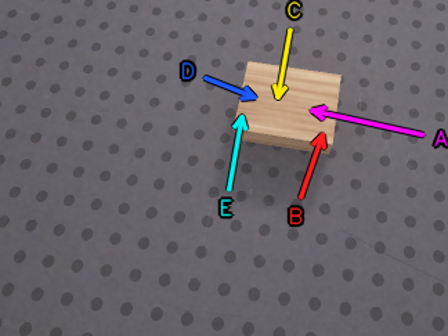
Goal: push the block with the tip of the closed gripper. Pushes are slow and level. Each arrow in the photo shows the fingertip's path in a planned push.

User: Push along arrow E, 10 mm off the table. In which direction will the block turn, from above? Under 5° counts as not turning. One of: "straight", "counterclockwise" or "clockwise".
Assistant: clockwise
